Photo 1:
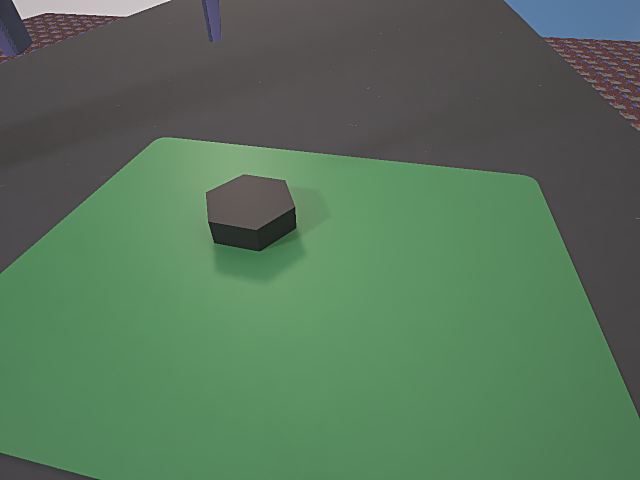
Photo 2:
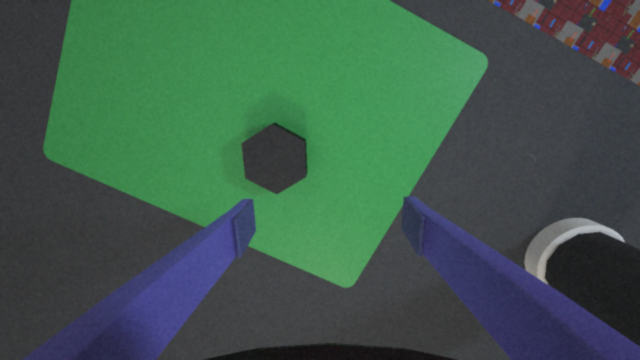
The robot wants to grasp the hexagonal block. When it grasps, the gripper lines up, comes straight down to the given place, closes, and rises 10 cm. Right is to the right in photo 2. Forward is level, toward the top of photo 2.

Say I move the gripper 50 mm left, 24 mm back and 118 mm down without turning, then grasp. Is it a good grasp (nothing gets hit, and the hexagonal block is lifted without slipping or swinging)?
No.

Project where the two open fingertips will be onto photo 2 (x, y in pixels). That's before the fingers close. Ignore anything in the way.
(238, 190) and (320, 189)

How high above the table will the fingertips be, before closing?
3 mm

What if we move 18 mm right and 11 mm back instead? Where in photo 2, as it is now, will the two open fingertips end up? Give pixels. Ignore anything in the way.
(285, 232) and (430, 231)

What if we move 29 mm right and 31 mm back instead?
(304, 261) and (445, 260)

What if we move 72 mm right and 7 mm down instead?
(373, 211) and (518, 209)

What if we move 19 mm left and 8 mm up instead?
(217, 220) and (371, 218)
